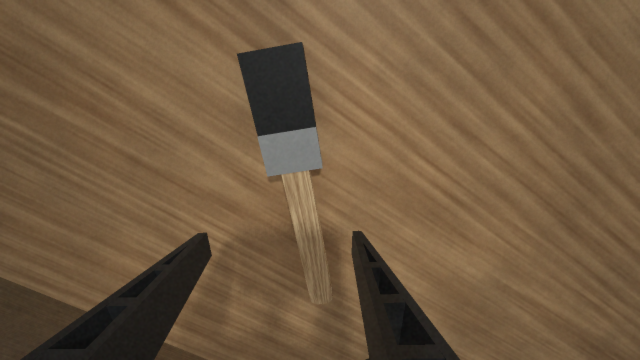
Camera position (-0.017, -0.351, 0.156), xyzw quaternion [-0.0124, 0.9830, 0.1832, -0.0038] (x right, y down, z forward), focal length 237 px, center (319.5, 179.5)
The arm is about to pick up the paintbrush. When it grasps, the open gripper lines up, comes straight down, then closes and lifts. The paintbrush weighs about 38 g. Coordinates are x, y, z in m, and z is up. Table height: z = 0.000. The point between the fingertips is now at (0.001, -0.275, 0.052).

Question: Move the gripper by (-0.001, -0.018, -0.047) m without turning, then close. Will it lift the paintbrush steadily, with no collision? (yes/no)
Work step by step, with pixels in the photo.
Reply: Open fingertips: (236, 179) and (345, 177)
Their height above the table: 0.006 m
Way in: clear.
The fingers overlap it by 0.007 m from their tips.
Width at the pads: 0.029 m
Once gripped, the pads press on it about 5° from head-on.
Weight: about 38 g
Center of mass: (297, 179), 0.004 m horizontally from the middle of where it's gripped
The pads can hold that.
Answer: yes

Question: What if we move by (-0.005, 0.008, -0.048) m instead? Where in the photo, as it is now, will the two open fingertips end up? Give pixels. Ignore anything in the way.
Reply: (246, 212) and (348, 211)

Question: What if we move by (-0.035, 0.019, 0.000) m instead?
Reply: (279, 273) and (413, 272)

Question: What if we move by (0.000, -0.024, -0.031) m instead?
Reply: (225, 180) and (348, 178)
